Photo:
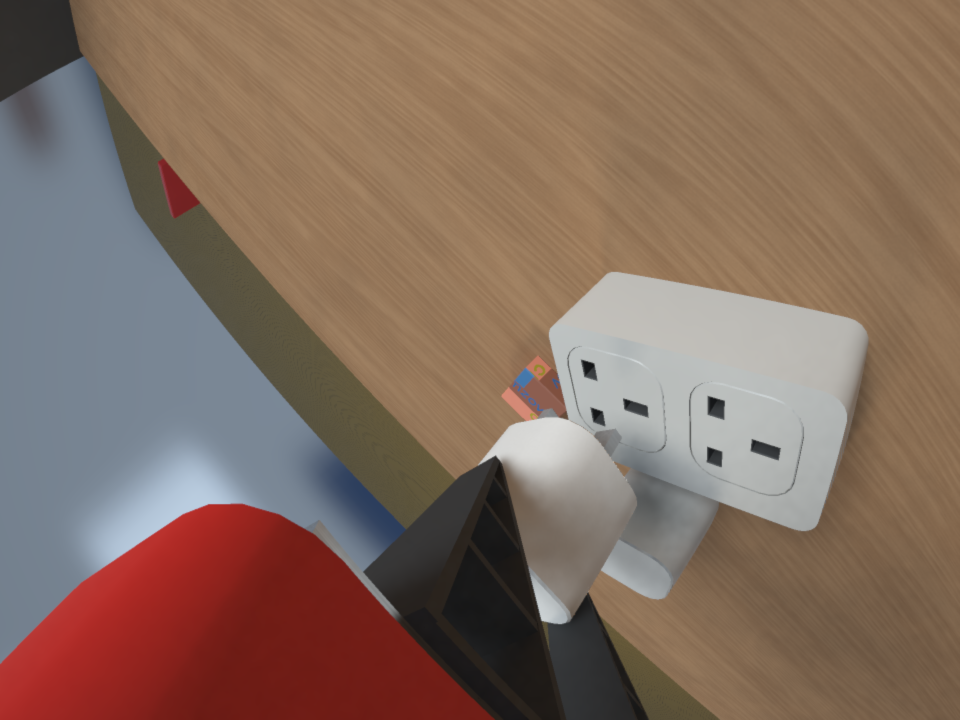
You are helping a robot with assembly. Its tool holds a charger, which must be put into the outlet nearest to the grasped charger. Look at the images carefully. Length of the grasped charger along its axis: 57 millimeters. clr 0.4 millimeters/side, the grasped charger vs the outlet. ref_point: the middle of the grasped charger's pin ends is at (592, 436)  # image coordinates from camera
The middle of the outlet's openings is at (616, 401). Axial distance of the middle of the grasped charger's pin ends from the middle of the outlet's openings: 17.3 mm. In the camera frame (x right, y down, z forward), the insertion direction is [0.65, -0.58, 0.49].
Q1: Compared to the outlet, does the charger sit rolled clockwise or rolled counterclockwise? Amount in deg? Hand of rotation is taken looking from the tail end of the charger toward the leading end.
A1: 26.9° counterclockwise
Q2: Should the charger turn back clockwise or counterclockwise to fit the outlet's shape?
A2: clockwise
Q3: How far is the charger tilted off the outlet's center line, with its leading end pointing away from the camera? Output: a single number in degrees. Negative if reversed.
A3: +4.1
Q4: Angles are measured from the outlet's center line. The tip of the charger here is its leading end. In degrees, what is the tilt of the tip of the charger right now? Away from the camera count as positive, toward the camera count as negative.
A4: +4.1°
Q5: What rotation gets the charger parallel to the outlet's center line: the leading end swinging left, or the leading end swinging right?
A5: Right
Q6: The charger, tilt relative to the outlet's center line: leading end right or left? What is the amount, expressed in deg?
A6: 5.4° left
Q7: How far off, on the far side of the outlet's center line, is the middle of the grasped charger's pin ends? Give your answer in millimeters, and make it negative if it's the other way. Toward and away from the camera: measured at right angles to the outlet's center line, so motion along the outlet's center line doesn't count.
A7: -0.6
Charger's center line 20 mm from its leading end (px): (562, 481)
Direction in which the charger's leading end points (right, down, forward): [0.56, -0.60, 0.57]
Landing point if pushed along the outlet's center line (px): (619, 402)
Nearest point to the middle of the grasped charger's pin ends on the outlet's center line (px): (589, 435)
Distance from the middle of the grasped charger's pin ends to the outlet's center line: 1.1 mm
